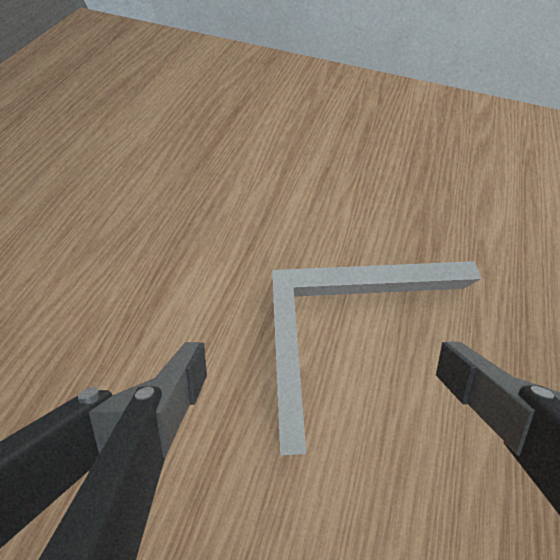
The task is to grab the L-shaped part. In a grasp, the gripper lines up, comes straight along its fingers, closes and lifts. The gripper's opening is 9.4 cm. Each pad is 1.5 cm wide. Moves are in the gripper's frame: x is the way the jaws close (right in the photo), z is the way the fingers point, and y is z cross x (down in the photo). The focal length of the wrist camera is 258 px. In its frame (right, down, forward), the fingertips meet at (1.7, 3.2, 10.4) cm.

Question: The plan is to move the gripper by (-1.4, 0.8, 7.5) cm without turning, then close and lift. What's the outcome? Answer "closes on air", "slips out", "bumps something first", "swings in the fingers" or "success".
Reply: success

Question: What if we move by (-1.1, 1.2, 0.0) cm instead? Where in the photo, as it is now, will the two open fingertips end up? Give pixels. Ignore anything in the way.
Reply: (181, 384) and (406, 383)

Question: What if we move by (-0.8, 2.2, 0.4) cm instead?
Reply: (194, 397) and (405, 396)

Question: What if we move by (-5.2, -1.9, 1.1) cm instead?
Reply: (86, 305) and (308, 305)
